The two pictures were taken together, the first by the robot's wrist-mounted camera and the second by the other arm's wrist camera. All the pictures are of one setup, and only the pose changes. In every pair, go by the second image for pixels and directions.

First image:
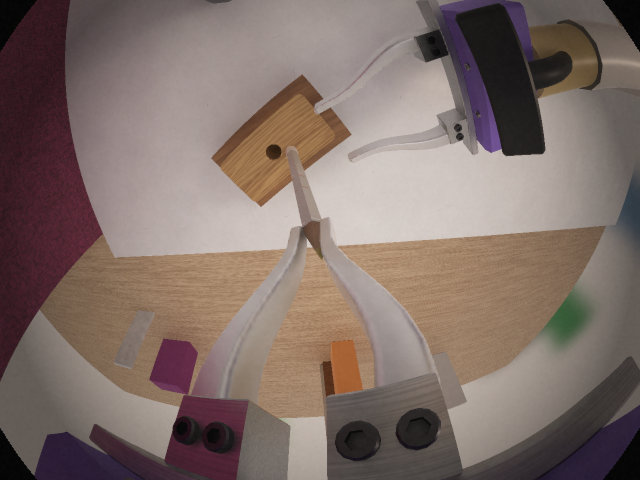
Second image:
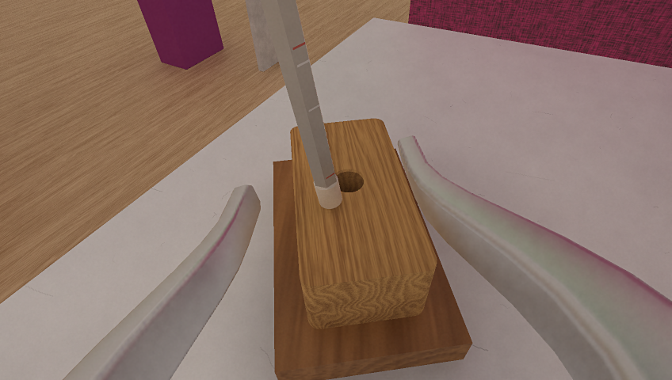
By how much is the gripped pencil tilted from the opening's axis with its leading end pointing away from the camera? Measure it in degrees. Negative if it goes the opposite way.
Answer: 2.9
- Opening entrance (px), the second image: [348, 180]

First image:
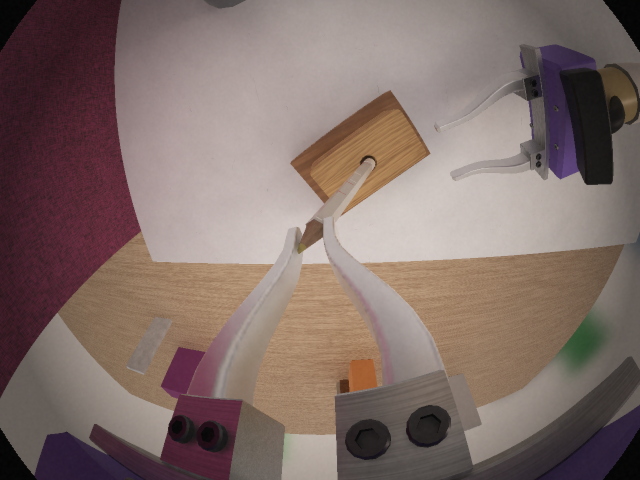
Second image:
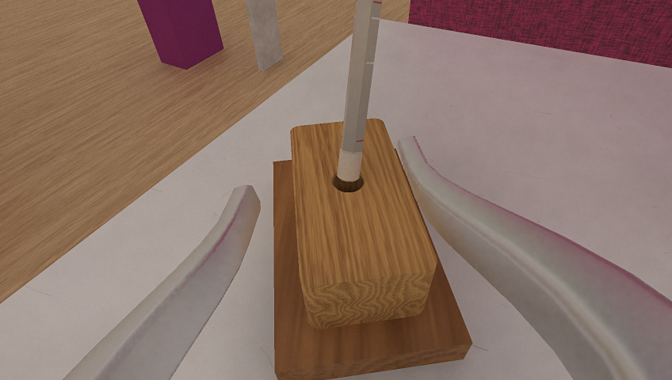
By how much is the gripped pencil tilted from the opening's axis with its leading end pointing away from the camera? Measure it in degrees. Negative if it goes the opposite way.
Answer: -20.6
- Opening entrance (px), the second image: [348, 180]

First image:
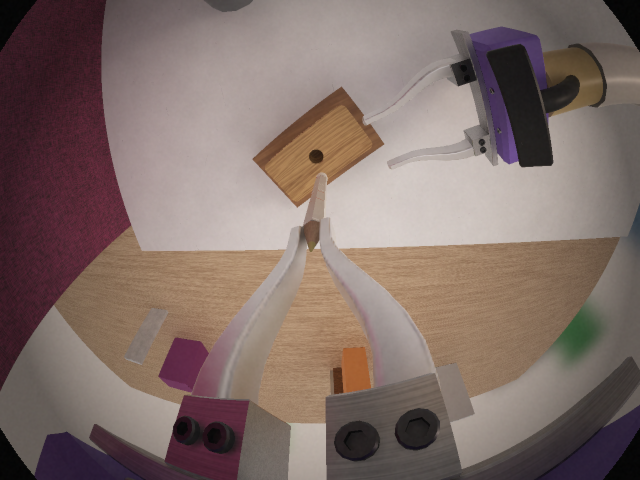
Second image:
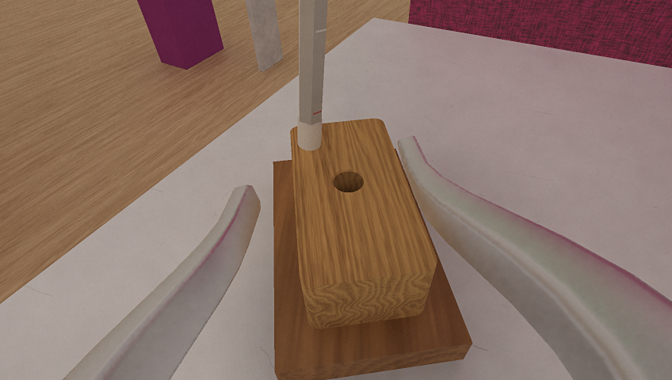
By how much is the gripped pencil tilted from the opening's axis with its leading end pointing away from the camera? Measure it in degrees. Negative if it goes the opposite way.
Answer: 1.2
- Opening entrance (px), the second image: [348, 180]

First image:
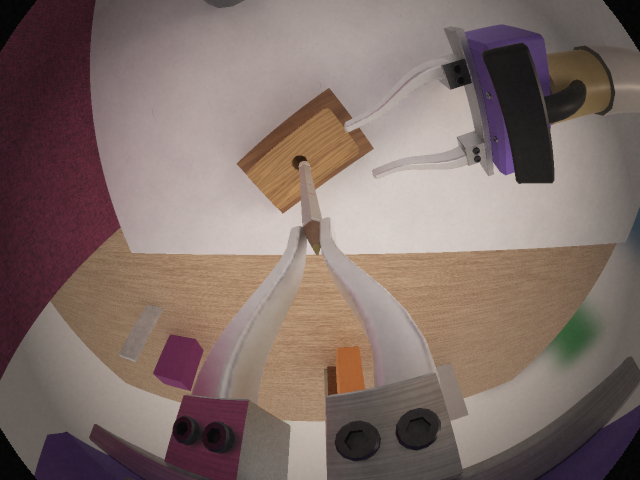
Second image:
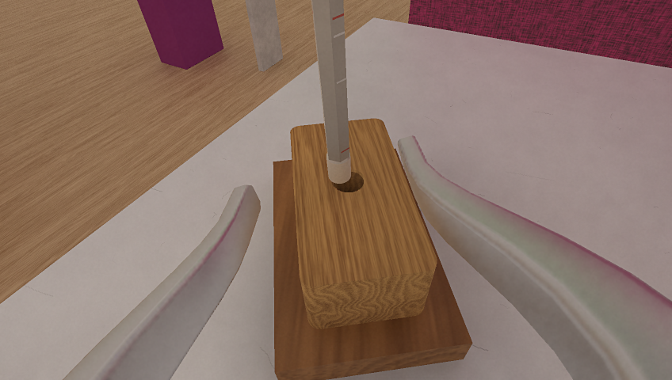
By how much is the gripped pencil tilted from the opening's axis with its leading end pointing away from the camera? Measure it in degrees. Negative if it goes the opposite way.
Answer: 4.8
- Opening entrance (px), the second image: [348, 180]

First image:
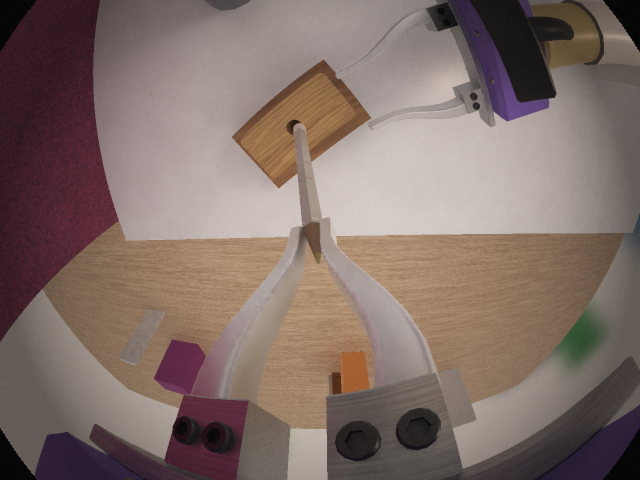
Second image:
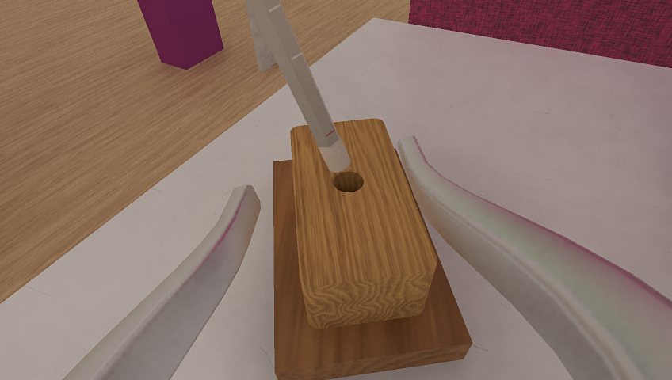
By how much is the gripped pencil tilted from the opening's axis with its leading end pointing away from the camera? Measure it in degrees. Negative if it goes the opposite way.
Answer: -3.1
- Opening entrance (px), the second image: [348, 180]
